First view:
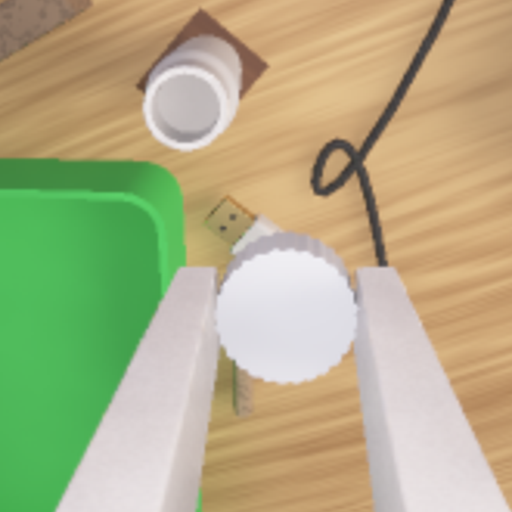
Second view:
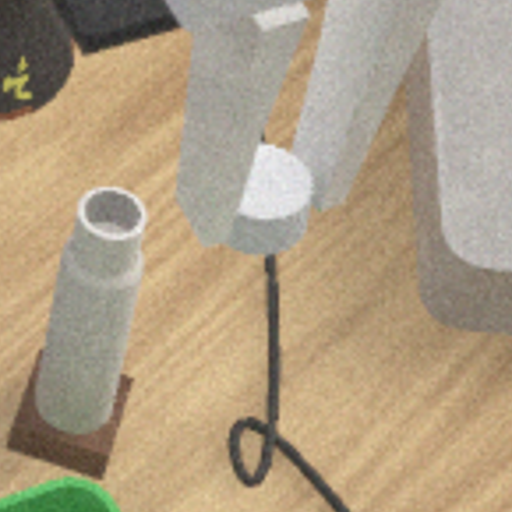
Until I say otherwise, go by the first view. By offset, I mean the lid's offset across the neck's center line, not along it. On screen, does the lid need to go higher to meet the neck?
Yes
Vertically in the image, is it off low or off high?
Low
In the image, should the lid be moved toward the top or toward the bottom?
Top
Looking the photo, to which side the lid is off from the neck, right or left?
Right
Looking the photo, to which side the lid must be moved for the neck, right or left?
Left
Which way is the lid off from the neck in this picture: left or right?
right
